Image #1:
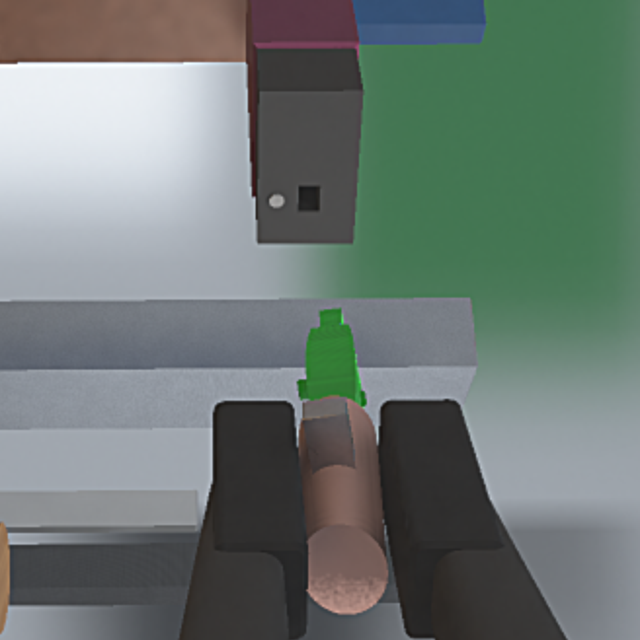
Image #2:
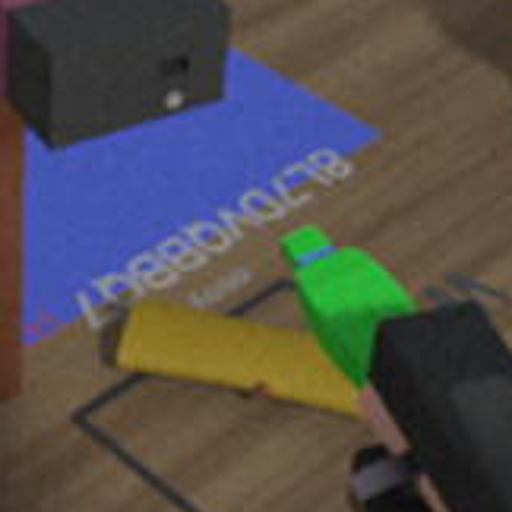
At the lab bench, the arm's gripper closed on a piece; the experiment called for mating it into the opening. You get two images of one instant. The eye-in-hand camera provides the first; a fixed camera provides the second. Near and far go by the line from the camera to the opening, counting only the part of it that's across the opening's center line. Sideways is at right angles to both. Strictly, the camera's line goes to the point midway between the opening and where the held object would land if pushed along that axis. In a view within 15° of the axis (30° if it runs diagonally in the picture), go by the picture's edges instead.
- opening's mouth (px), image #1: (308, 199)
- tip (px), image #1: (332, 322)
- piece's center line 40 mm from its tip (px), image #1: (343, 565)
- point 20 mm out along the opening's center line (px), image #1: (316, 286)
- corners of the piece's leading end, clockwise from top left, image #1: (319, 309), (340, 306), (345, 334), (323, 337)
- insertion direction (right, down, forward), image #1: [-0.01, -0.63, 0.78]
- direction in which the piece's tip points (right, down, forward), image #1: [0.03, -0.57, 0.82]
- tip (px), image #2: (297, 239)
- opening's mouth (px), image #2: (174, 69)
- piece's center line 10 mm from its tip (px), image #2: (346, 301)
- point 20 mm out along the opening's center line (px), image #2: (265, 158)
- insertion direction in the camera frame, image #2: [-0.48, -0.51, 0.72]
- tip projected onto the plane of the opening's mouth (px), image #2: (135, 75)
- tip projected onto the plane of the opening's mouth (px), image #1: (315, 165)

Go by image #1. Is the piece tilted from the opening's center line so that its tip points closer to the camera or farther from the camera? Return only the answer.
farther

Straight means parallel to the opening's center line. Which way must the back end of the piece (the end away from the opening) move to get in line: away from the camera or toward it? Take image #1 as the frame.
Away from the camera

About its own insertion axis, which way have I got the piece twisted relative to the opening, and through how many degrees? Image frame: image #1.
Counterclockwise, through 10.1 degrees.

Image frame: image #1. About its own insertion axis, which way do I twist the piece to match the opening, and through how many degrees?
Clockwise, through 10.1 degrees.

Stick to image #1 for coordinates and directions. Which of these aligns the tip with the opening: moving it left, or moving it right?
left

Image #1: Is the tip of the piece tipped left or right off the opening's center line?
right

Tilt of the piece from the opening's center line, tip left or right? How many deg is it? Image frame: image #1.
right, 2.0°

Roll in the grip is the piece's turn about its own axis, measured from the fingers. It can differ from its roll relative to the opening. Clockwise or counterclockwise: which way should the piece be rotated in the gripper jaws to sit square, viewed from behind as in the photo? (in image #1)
Clockwise

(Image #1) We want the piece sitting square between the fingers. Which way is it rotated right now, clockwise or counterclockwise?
Right now it's rotated counterclockwise, by 10.0°.

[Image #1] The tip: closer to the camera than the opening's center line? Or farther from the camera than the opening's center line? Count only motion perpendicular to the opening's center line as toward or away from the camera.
closer

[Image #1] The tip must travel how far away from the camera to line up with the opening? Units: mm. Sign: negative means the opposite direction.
5.4
